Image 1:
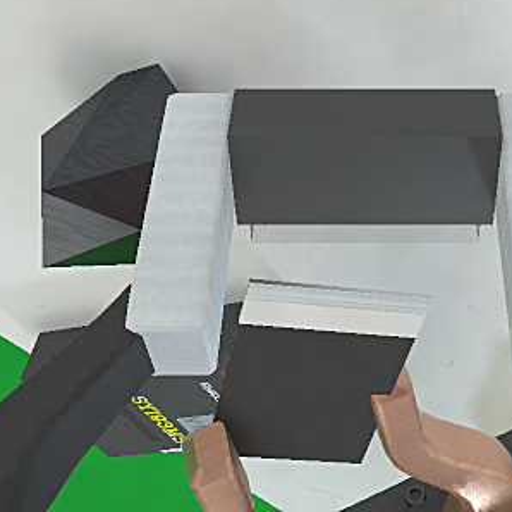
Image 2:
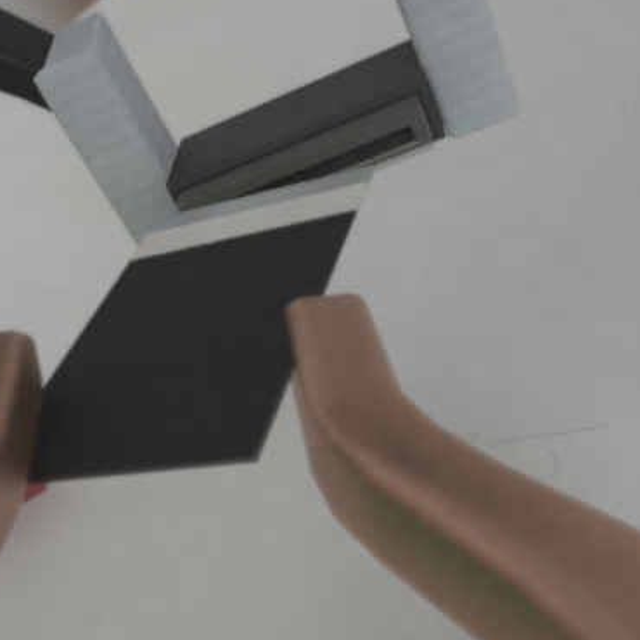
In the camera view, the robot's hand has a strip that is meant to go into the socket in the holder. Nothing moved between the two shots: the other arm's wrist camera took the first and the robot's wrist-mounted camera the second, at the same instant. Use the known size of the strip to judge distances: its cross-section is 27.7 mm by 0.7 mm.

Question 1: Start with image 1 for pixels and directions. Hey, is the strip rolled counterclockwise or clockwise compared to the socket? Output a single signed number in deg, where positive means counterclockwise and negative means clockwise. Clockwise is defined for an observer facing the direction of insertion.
-3
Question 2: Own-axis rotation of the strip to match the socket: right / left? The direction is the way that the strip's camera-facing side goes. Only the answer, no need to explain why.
left
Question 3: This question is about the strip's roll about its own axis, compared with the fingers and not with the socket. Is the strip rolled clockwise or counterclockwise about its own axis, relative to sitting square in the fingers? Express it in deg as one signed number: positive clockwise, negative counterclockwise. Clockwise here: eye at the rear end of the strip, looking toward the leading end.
-18
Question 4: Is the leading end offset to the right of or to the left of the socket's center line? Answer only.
left
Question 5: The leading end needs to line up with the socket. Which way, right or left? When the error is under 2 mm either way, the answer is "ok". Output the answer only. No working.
right
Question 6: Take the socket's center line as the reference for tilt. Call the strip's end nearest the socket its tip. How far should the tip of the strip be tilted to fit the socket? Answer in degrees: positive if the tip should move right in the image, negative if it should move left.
-13°
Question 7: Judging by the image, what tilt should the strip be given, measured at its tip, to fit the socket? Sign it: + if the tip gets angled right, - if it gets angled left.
-13°
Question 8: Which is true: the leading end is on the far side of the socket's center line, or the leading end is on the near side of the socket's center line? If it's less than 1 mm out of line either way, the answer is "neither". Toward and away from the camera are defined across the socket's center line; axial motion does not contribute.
near side
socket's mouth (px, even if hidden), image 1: [365, 226]
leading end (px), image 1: [342, 289]
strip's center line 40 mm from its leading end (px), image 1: [292, 432]
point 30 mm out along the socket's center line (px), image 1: [365, 347]
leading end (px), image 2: [259, 195]
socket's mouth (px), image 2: [300, 179]
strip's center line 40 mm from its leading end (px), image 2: [141, 409]
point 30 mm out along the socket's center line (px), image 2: [292, 296]
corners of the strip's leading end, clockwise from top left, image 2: [161, 217], [368, 166], [370, 171], [163, 222]
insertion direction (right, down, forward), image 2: [0.15, -0.54, 0.83]
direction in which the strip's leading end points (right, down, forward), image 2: [0.35, -0.59, 0.73]
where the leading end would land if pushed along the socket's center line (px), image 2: [264, 165]
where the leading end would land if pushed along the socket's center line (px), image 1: [341, 247]
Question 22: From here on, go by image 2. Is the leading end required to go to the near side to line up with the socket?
no
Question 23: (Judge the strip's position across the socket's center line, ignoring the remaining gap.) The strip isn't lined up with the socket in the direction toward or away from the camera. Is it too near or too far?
Too near
